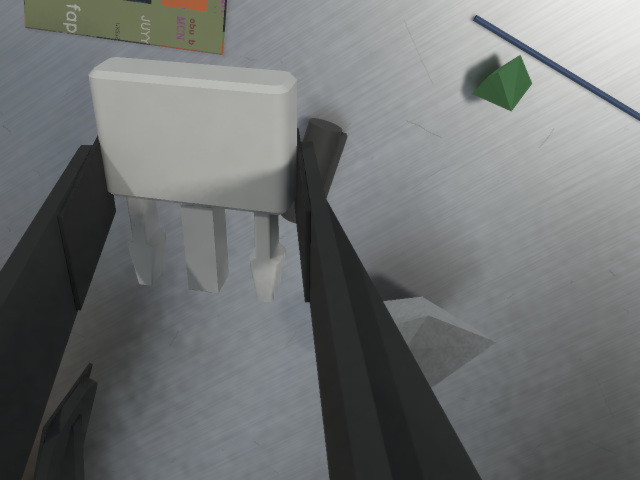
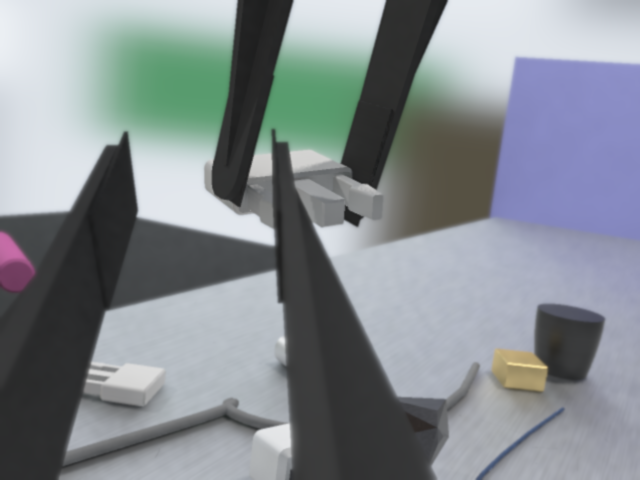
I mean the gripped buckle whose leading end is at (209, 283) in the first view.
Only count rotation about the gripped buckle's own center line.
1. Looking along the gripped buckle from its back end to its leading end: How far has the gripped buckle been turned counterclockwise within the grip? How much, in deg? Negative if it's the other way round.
-17
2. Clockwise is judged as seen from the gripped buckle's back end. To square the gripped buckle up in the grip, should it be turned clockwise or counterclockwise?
Counterclockwise
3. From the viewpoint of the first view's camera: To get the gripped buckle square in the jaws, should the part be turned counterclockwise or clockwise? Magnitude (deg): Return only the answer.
Counterclockwise, 17 degrees
